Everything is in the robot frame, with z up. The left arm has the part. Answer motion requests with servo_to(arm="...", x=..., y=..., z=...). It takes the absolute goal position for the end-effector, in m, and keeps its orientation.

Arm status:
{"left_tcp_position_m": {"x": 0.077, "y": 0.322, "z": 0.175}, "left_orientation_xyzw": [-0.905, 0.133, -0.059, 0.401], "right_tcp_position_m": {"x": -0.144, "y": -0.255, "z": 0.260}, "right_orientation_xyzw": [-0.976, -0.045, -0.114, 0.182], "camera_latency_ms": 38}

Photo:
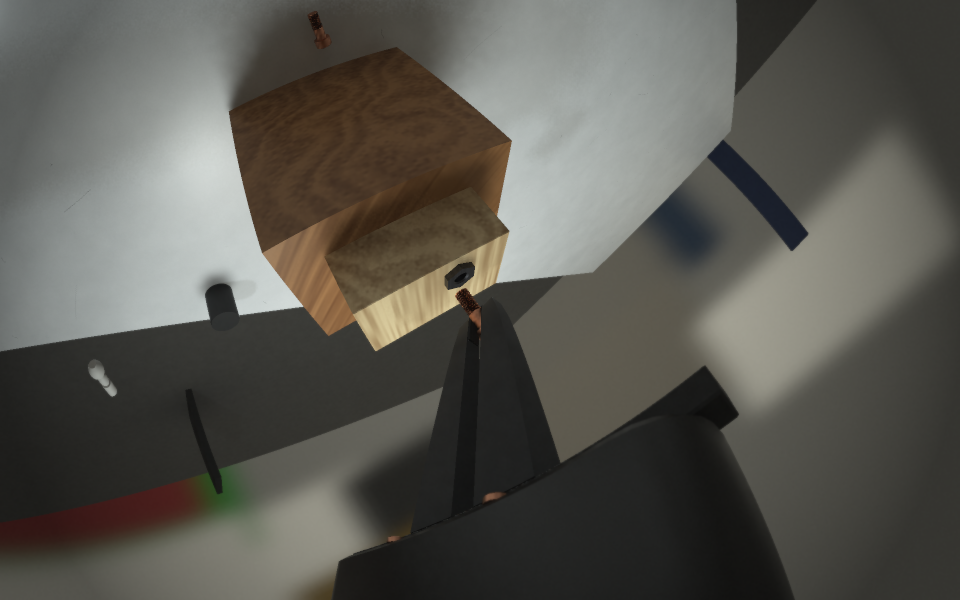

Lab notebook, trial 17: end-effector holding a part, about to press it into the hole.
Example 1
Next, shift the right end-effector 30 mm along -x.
servo_to(arm="right", x=-0.174, y=-0.255, z=0.260)
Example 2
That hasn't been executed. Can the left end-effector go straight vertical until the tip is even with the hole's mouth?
servo_to(arm="left", x=0.077, y=0.322, z=0.167)
